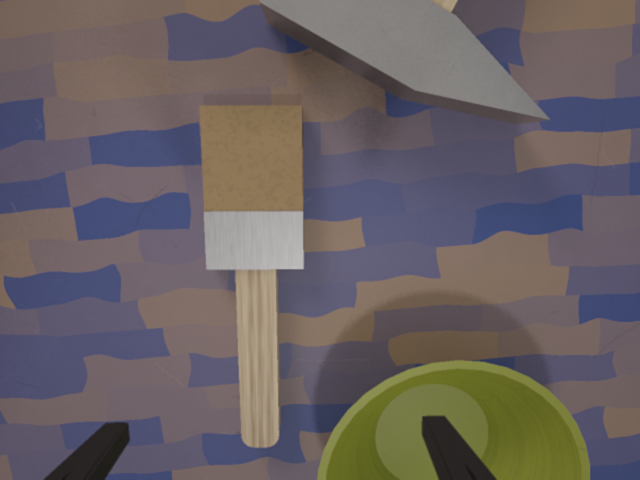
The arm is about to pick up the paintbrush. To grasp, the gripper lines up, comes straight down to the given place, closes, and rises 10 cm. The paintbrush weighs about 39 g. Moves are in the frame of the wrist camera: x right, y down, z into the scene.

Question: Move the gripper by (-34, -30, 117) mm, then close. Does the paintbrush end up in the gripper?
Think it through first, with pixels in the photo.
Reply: Open fingertips: (156, 267) and (295, 265)
Their height above the table: 4 mm
Way in: a finger hits the paintbrush at (295, 265).
Answer: No

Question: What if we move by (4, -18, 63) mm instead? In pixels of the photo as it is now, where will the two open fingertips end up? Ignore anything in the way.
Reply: (212, 310) and (396, 307)

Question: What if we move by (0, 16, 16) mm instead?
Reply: (154, 468) and (408, 463)
